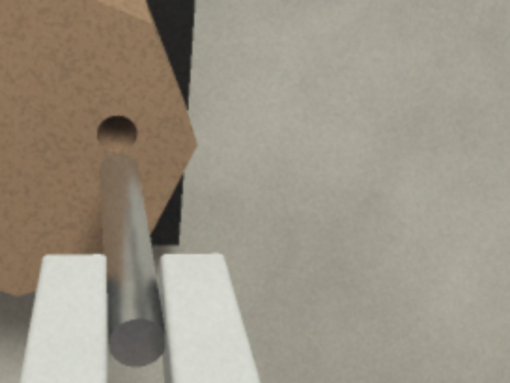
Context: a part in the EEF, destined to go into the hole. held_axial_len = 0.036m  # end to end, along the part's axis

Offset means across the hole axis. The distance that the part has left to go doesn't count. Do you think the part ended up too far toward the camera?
No
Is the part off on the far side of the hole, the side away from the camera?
Yes
